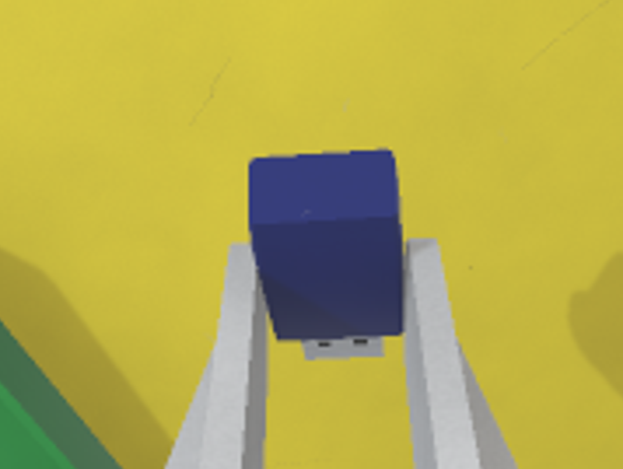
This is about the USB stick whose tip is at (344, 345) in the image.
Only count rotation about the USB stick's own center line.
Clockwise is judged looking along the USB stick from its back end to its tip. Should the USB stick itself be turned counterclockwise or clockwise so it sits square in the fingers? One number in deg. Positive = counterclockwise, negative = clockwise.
0
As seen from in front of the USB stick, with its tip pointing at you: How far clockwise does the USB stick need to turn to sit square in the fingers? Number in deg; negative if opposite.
0
